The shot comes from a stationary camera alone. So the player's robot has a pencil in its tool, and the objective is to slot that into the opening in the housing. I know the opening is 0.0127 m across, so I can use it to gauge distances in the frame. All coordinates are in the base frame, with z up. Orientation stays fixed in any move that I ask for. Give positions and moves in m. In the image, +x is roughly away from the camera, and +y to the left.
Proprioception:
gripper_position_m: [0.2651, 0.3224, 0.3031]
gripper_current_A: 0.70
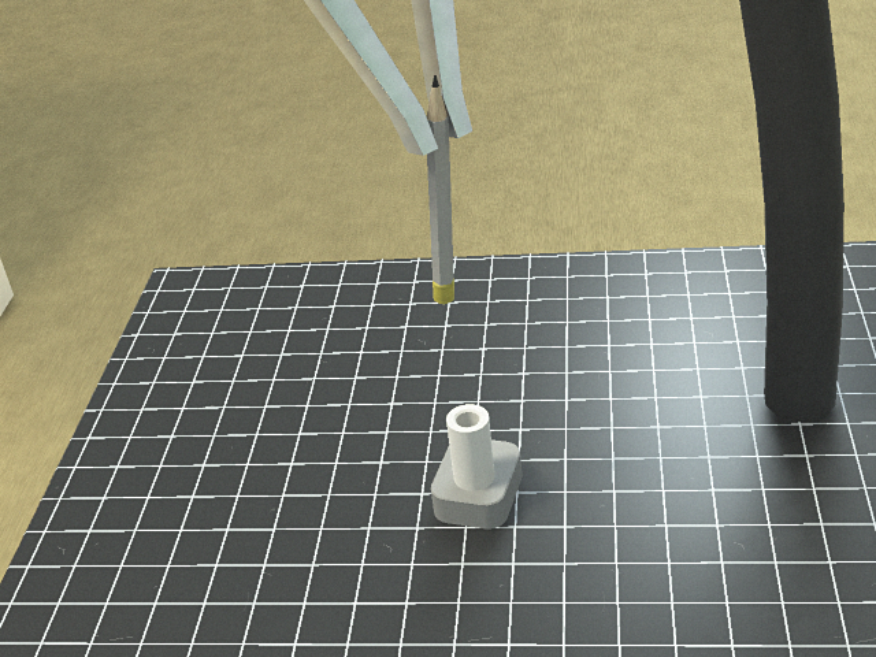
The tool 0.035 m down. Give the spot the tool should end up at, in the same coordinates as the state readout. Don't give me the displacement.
[0.2651, 0.3224, 0.2681]
